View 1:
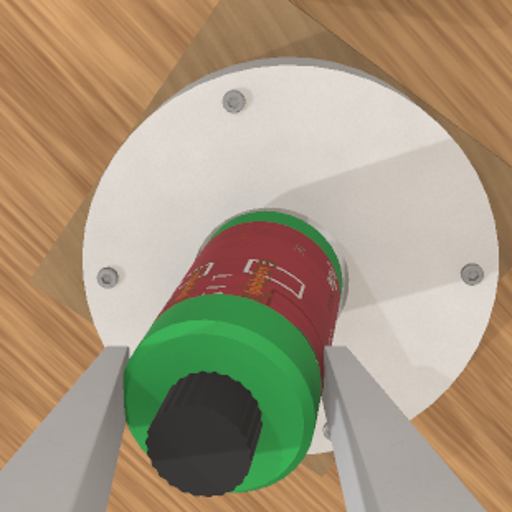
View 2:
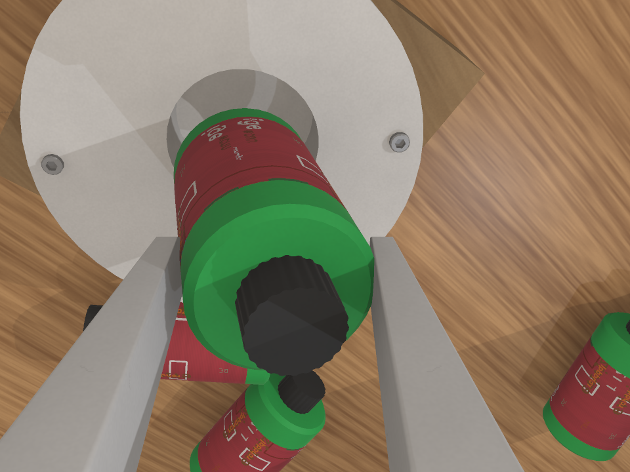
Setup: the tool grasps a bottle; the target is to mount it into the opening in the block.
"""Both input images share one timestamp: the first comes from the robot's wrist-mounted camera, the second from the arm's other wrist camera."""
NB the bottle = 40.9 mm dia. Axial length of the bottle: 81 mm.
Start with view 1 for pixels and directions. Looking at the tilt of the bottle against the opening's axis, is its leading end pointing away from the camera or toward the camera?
toward
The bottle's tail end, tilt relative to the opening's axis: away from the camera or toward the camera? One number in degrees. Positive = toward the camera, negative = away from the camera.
-3
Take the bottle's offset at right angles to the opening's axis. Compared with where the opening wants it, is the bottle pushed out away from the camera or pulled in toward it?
Pulled in
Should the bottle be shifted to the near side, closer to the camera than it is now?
No
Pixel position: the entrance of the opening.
(269, 283)
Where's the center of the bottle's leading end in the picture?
(271, 276)
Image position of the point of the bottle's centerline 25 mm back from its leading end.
(254, 315)
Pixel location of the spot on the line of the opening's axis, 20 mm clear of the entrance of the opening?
(268, 310)
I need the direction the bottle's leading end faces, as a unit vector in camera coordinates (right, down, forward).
[0.22, -0.33, 0.92]
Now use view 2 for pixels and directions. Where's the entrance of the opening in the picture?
(243, 143)
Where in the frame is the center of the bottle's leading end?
(242, 172)
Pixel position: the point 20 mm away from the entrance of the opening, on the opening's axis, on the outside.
(241, 171)
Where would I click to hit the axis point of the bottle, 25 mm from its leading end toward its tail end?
(254, 207)
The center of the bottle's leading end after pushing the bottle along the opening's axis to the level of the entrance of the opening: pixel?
(243, 160)
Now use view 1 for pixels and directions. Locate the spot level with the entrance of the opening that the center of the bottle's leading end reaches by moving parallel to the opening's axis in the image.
(271, 265)
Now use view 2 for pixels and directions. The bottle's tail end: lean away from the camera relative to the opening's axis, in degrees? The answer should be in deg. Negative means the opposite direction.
-4
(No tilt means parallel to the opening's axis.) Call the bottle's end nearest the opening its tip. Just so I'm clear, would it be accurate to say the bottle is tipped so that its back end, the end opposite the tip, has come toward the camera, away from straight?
Yes
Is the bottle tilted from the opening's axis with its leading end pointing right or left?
left
